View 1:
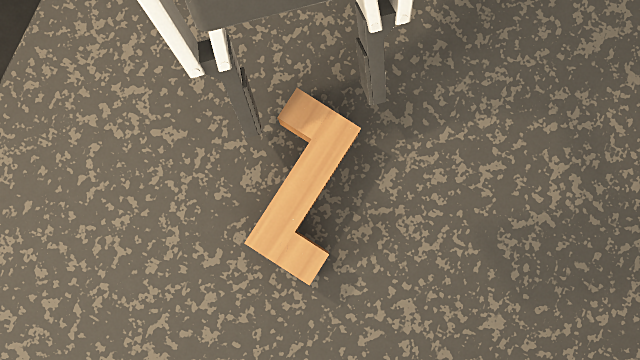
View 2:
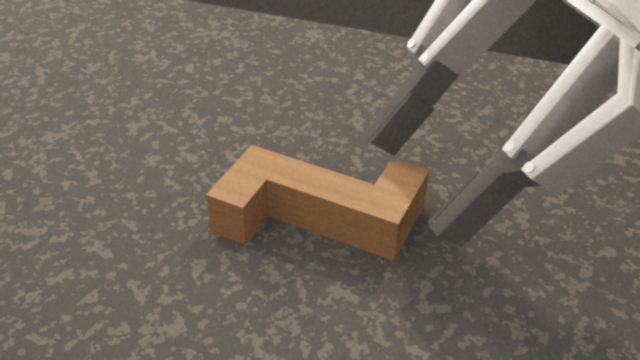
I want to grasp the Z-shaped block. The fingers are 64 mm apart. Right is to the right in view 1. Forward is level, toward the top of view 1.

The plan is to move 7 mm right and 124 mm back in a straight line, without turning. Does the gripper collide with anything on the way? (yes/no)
yes
